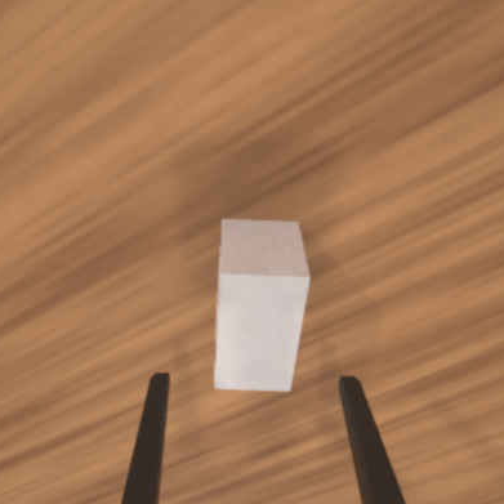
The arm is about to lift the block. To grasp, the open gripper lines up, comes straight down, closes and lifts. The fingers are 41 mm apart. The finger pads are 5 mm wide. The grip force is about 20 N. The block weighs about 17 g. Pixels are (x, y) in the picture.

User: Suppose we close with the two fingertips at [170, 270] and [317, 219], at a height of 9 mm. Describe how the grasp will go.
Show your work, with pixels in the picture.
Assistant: Way in: clear.
The fingers overlap it by 14 mm from their tips.
They meet a corner or a slope.
That's too steep for friction to hold.
Answer: It slips out as the fingers close.
